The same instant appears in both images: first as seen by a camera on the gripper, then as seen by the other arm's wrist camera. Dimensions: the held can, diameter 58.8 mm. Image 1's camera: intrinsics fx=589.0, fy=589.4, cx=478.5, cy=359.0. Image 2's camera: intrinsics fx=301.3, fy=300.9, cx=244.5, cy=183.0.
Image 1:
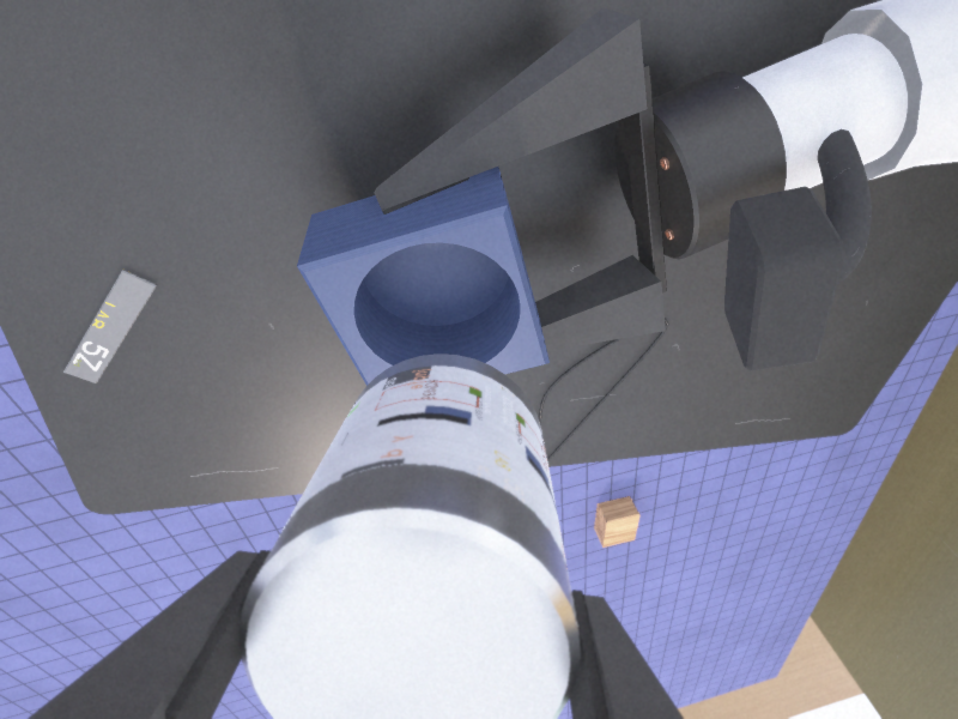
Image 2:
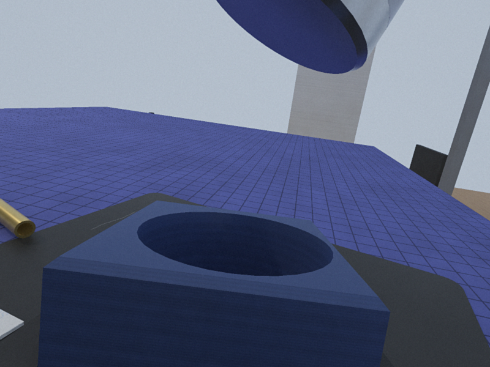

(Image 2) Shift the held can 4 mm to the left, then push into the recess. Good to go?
Not yet. Swing the held can's tail end 23.8 degrees to the left, pivoting on its leading end. Then make that move, and push it straight in.

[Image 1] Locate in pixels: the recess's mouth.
[438, 315]

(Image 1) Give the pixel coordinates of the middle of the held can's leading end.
[444, 444]

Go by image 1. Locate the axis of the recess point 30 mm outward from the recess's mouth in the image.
[439, 366]

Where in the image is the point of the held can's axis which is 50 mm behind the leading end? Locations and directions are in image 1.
[427, 548]

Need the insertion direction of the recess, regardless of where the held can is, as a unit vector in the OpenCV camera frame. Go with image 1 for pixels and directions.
[-0.07, -0.67, 0.74]

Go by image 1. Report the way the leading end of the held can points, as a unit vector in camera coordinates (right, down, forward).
[0.02, -0.32, 0.95]

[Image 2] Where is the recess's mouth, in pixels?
[236, 234]

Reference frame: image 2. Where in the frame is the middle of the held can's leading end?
[277, 23]

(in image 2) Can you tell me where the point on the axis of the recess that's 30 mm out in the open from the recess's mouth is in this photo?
[247, 148]

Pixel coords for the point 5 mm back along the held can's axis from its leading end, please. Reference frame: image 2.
[286, 8]

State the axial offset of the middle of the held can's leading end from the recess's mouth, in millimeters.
70 mm

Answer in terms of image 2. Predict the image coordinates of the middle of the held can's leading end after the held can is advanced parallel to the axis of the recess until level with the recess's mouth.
[248, 238]

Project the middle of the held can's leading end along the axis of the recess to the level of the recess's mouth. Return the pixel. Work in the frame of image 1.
[439, 305]
